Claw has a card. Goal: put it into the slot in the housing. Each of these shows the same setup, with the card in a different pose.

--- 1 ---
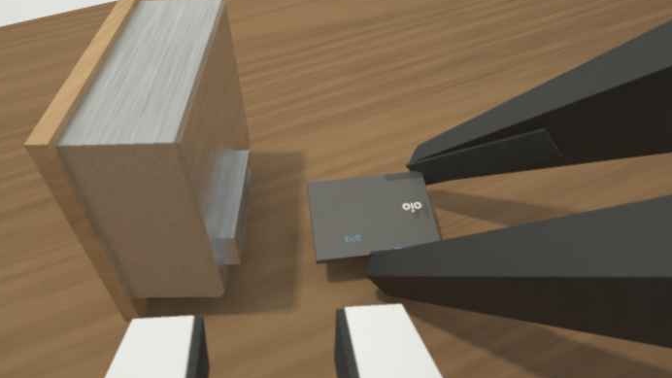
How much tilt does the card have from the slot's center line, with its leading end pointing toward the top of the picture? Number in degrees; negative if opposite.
-5

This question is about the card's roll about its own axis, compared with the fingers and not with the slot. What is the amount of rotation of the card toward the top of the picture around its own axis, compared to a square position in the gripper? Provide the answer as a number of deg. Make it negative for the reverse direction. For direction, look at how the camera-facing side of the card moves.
0

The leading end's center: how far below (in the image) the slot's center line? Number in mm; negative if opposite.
5.0
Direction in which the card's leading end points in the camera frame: [-0.99, 0.11, -0.04]

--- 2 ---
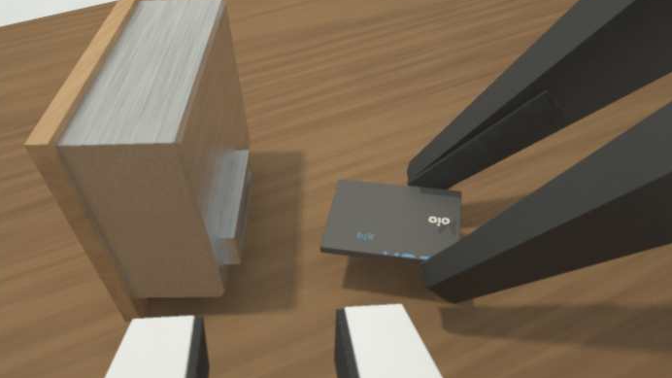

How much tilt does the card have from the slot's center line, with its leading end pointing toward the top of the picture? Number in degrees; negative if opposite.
7

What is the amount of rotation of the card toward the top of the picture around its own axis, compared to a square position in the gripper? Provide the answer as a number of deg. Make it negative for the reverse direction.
0

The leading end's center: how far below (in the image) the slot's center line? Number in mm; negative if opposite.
2.9
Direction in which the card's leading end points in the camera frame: [-0.97, -0.11, 0.20]

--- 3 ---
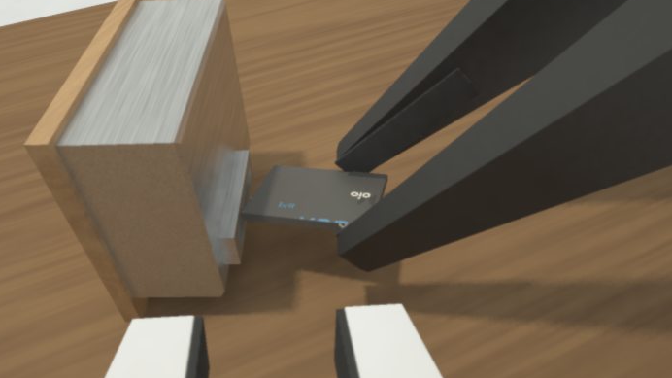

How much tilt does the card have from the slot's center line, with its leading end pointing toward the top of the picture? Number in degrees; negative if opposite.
7

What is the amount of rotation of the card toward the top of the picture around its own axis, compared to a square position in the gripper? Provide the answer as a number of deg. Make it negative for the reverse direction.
12

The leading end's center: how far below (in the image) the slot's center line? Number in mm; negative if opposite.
-3.4
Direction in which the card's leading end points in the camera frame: [-0.96, -0.10, 0.26]

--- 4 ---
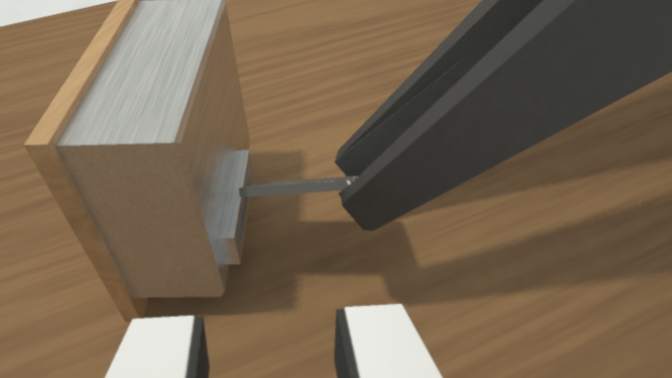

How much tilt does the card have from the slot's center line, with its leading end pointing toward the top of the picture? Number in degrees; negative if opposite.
-2

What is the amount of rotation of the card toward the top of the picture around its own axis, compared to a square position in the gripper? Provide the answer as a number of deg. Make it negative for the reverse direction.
17

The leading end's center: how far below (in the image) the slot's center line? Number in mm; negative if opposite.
-3.7
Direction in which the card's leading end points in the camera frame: [-0.99, 0.06, 0.14]

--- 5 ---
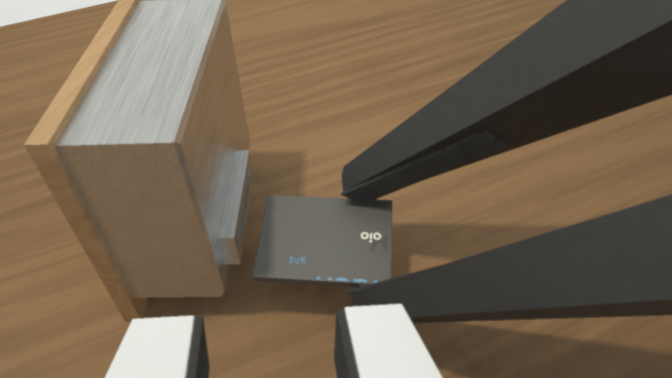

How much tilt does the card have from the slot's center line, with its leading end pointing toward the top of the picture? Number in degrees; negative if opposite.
4

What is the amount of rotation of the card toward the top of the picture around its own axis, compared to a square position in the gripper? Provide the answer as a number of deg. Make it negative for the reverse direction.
15

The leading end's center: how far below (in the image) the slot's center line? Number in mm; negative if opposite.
8.1
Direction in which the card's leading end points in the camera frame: [-0.99, -0.04, 0.10]

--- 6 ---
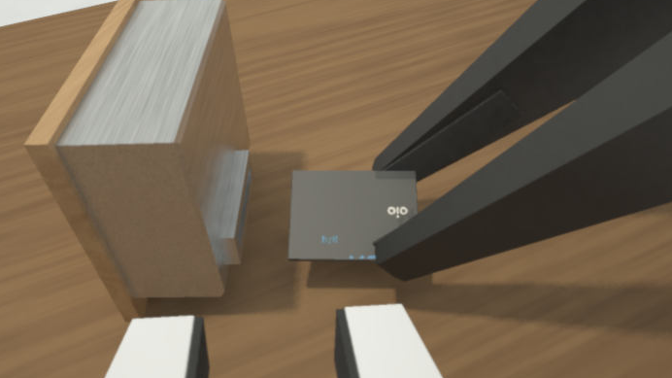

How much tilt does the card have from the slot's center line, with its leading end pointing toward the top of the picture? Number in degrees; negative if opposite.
2

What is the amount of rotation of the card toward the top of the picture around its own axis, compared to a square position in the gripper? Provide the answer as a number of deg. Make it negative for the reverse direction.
-22

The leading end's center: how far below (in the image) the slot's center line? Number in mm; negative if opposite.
2.9
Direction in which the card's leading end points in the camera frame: [-1.00, -0.01, 0.05]

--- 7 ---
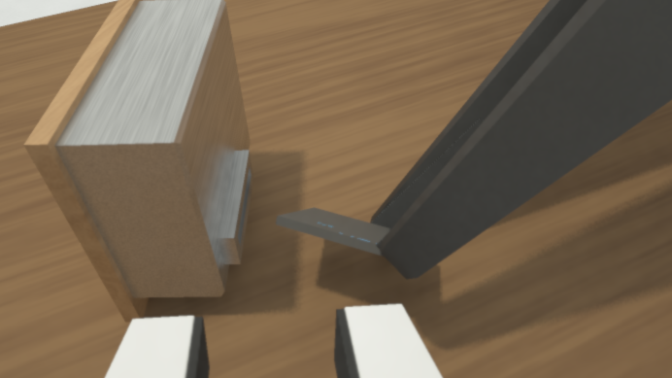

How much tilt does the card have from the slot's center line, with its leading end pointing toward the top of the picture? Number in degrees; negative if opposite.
16

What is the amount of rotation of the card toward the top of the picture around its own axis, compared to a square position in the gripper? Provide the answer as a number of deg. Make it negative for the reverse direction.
-2

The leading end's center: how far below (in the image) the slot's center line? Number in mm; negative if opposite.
3.0
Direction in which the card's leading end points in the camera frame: [-0.92, -0.26, 0.31]

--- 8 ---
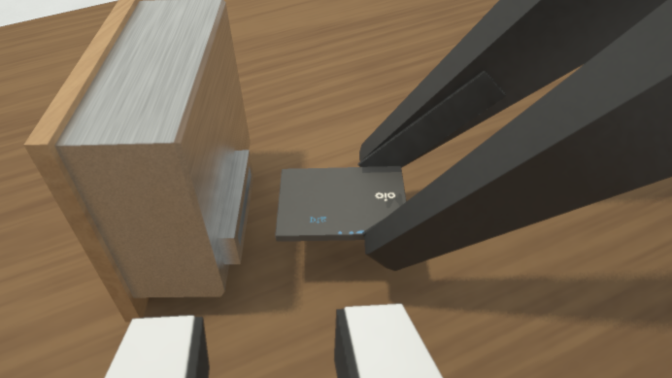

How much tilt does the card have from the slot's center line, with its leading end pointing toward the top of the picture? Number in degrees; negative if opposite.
0

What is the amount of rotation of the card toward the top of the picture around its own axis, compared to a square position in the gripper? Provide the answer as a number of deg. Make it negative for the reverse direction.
0

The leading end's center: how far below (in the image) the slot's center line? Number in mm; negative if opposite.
0.0
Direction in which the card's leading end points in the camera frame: [-1.00, 0.02, 0.05]
